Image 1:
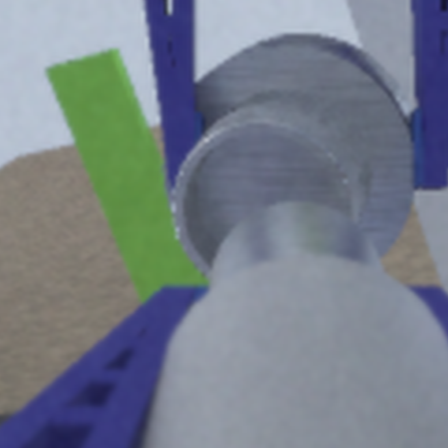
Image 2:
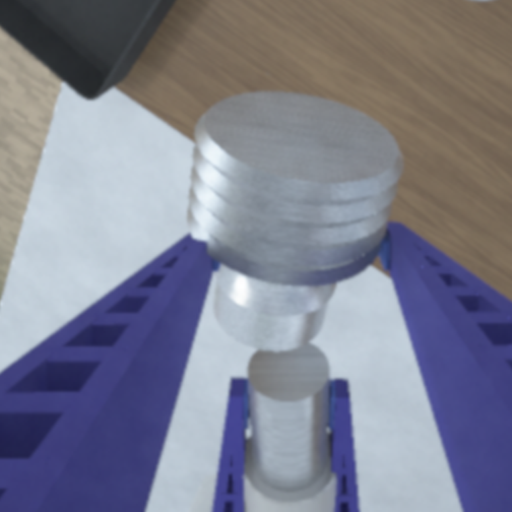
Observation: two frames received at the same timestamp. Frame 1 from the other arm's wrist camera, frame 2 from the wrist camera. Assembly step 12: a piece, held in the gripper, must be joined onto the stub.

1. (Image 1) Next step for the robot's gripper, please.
Swing the piece's rear end 10° left, pivoting on its leading end. Shift the piece 4.5 mm right and 4.3 mm to the far side. Then guide it straight on.
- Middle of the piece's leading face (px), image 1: (261, 212)
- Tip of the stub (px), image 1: (296, 285)
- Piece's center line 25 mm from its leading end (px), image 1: (285, 176)
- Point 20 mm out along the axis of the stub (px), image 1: (292, 246)
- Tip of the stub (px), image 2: (288, 368)
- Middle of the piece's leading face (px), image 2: (268, 308)
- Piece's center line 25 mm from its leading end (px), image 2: (283, 231)
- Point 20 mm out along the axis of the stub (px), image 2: (287, 314)
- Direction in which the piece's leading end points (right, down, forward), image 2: [-0.16, 0.87, 0.47]
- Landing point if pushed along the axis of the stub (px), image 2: (271, 379)
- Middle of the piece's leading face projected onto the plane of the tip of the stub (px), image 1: (262, 257)
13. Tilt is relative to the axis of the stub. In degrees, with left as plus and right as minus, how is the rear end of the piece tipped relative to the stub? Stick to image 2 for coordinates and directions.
-10°
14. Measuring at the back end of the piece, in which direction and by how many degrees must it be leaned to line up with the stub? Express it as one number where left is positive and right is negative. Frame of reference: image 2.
+10°
